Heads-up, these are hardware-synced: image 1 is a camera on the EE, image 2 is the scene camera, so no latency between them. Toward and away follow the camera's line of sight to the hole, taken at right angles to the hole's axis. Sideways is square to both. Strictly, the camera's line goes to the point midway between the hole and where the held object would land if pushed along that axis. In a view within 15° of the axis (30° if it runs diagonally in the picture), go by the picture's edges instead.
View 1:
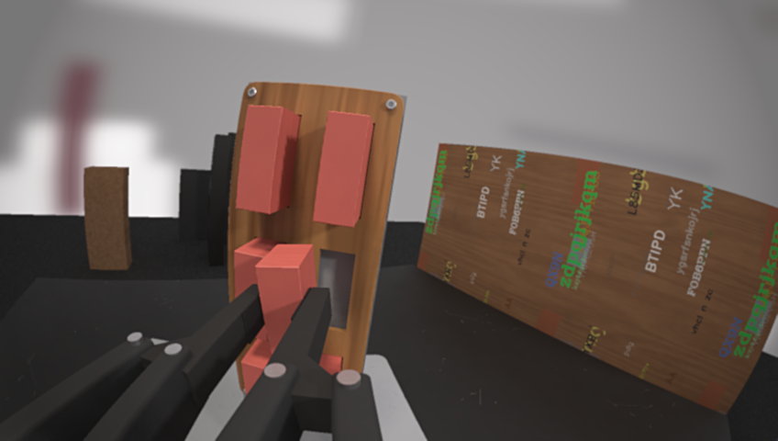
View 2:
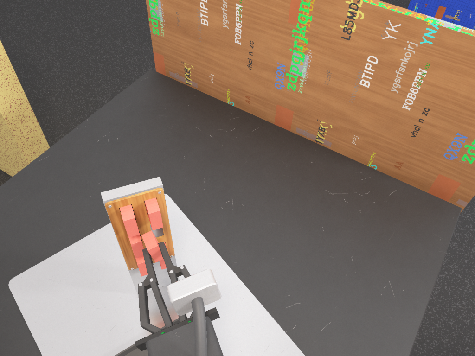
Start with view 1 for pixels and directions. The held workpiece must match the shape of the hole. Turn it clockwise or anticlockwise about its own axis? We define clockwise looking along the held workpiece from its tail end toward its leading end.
clockwise
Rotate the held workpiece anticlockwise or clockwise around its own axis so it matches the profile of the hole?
clockwise
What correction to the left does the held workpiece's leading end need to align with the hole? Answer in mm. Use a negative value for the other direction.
-13.8
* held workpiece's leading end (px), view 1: [299, 289]
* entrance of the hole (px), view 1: [333, 293]
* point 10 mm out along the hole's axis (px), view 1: [329, 302]
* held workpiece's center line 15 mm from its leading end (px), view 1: [291, 305]
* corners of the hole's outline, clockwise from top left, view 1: [319, 248], [355, 254], [345, 332], [313, 326]
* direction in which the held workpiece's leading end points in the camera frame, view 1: [-0.08, -0.19, 0.98]
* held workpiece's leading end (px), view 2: [150, 239]
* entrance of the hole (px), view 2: [157, 231]
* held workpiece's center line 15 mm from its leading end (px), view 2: [153, 247]
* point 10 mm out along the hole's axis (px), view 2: [159, 236]
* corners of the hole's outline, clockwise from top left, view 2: [149, 224], [161, 221], [164, 236], [153, 240]
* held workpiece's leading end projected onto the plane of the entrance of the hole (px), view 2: [148, 231]
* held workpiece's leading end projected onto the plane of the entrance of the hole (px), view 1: [307, 277]
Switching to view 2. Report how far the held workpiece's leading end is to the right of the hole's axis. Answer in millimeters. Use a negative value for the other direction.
-12.5
